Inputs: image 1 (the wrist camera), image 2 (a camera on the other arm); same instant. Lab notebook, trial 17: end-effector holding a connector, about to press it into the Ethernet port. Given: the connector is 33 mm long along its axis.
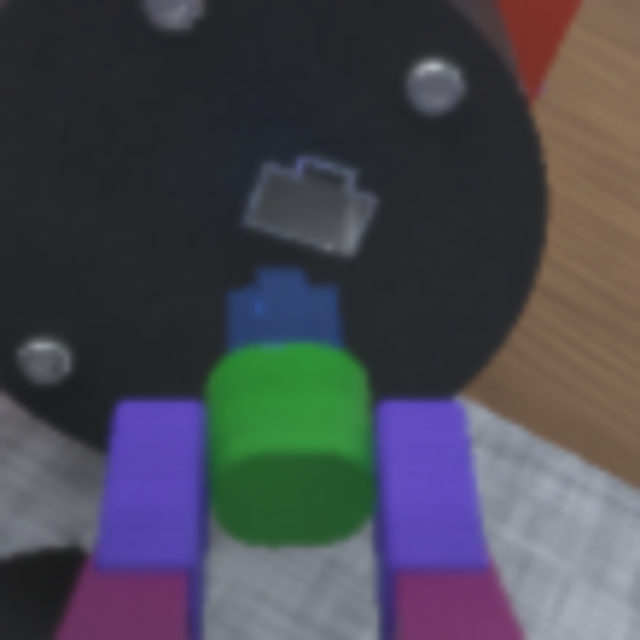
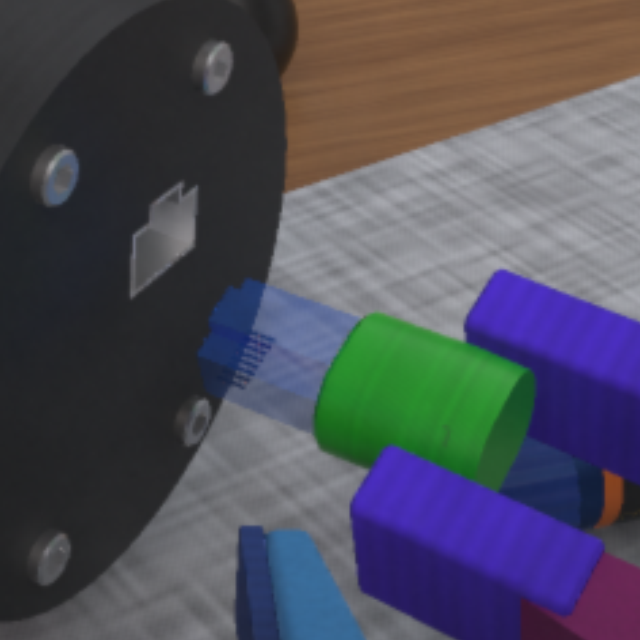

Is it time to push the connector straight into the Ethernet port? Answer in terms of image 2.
Not yet. Roll the connector 20.0° clockwise, as seen from its rear end. Move the connector 7 mm up in the image and 5 mm toward the camera. Then guide it straight in.
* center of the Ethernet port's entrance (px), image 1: (309, 210)
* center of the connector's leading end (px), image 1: (282, 313)
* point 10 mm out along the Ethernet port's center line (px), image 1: (312, 257)
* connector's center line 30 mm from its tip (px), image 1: (292, 481)
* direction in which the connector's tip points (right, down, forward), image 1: [-0.04, -0.49, 0.87]
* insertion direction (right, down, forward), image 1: [-0.02, -0.51, 0.86]
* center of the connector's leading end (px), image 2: (225, 333)
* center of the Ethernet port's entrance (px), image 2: (164, 241)
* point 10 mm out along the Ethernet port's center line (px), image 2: (241, 271)
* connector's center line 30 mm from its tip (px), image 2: (479, 429)
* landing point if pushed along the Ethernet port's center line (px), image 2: (160, 306)
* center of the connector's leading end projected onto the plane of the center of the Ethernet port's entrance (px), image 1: (281, 272)
